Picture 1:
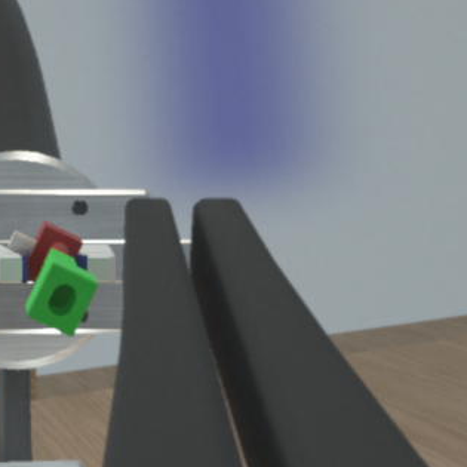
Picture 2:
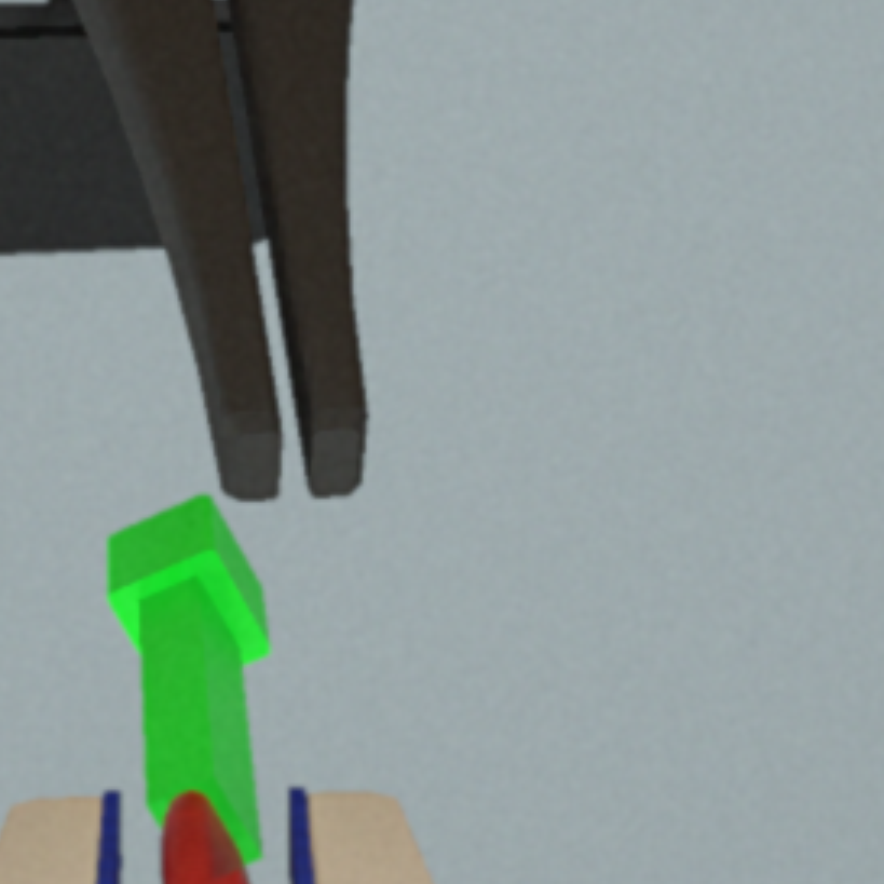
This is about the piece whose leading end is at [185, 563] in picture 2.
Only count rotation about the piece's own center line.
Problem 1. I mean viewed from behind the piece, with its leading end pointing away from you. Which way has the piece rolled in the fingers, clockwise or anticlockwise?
anticlockwise
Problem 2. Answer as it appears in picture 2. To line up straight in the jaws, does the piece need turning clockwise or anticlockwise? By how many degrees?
clockwise, 25.3°
